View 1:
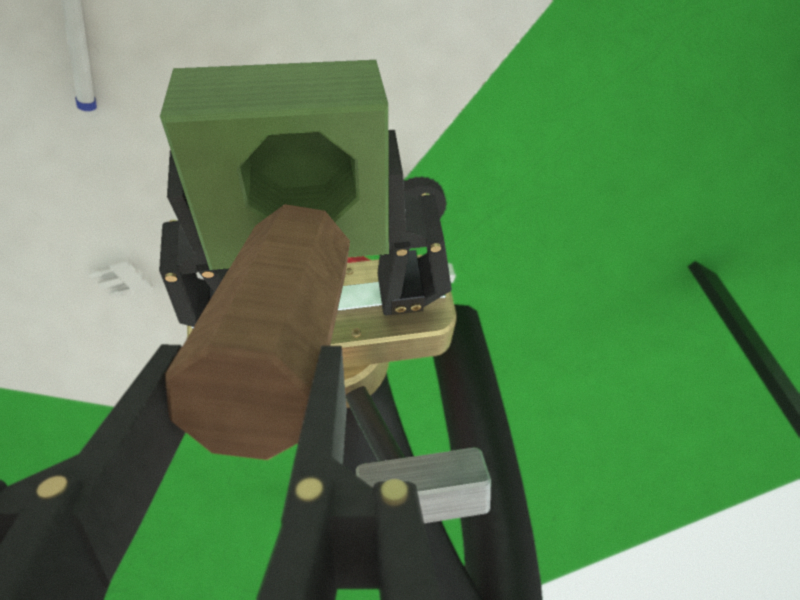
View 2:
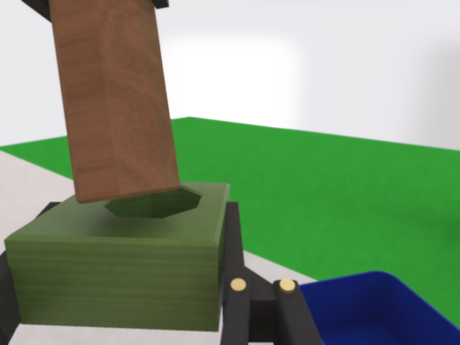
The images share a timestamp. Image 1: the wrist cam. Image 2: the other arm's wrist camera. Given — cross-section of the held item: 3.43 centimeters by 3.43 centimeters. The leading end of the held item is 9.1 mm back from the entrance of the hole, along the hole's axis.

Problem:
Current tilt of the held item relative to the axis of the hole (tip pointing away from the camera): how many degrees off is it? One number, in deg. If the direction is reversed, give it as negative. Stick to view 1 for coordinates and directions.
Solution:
15
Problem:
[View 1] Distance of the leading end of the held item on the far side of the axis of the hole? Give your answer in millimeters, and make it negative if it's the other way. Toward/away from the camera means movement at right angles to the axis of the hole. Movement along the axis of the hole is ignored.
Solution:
22.3
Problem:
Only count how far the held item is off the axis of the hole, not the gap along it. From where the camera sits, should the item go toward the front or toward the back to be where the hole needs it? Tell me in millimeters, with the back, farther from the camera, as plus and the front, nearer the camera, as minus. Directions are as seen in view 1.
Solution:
-22.3 mm
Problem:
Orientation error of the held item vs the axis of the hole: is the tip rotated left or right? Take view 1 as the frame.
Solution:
right
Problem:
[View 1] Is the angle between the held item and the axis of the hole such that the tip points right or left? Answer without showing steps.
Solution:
right
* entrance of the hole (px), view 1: (300, 184)
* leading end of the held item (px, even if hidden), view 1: (302, 249)
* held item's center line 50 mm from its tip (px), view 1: (272, 324)
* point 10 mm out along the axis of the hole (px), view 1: (301, 201)
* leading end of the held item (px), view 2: (130, 196)
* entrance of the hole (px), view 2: (155, 199)
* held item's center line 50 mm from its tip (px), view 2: (111, 62)
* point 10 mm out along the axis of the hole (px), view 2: (153, 177)
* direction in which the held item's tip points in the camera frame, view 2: [0.15, 0.99, -0.02]
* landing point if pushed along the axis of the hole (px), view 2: (132, 219)
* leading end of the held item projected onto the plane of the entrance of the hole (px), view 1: (301, 233)
